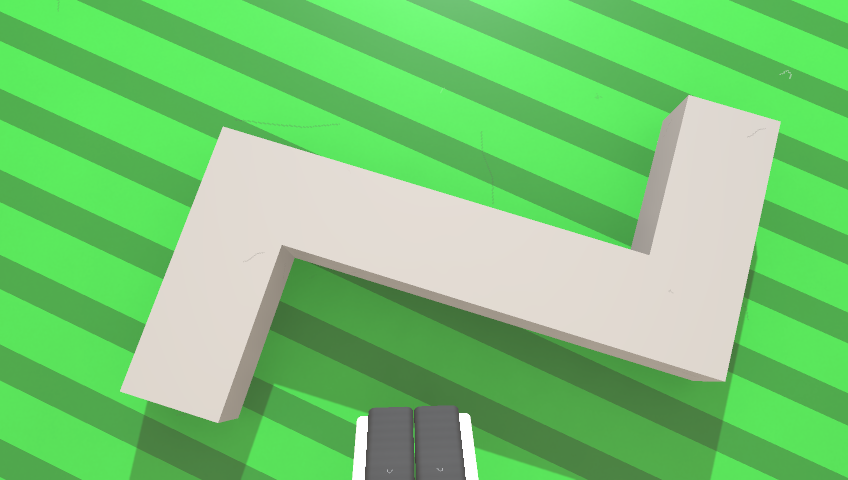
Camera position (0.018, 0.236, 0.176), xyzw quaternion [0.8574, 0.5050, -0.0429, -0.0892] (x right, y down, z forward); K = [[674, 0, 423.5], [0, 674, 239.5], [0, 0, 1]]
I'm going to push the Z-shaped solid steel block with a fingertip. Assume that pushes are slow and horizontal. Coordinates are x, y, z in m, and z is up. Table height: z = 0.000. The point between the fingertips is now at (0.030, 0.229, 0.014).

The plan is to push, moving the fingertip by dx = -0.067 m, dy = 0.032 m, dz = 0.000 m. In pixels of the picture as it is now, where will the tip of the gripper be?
(397, 132)

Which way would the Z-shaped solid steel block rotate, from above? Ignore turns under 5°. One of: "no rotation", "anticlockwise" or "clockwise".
clockwise

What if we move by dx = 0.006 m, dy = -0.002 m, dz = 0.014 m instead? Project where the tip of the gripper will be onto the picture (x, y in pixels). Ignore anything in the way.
(419, 471)
